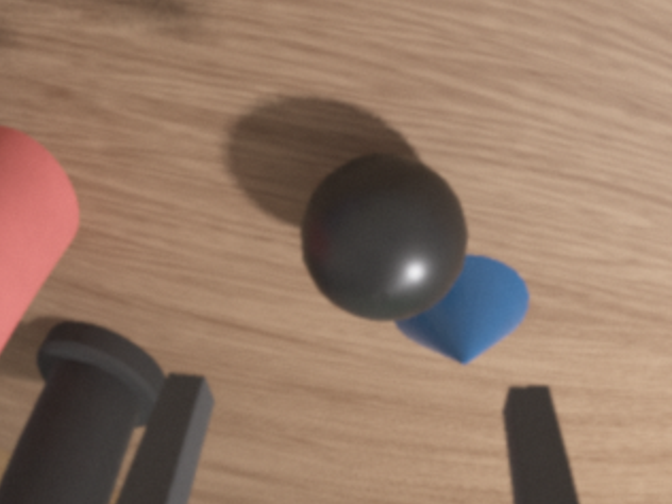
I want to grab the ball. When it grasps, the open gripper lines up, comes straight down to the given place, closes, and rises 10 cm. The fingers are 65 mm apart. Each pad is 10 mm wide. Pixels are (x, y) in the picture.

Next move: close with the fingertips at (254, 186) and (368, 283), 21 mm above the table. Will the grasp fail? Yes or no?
Yes
